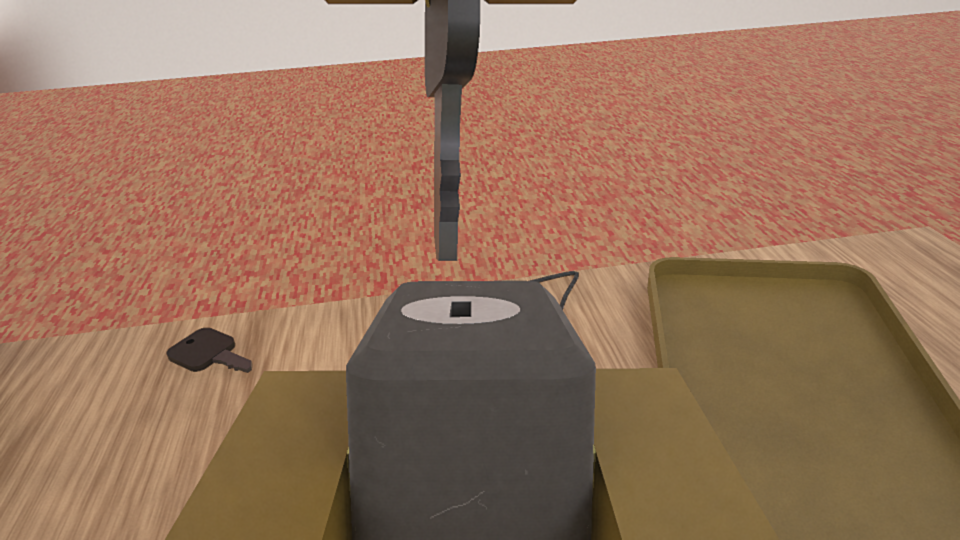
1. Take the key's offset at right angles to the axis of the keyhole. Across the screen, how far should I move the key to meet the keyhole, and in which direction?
1.7 mm to the right
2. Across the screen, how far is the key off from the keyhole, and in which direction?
1.7 mm to the left
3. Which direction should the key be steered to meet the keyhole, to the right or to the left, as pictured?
It should be steered to the right.
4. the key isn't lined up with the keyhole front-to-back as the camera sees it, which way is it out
back, away from the camera
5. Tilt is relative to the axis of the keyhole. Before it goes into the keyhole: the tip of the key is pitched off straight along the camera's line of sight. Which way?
Toward the lens
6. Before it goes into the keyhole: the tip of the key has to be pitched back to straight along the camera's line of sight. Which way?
Away from the lens
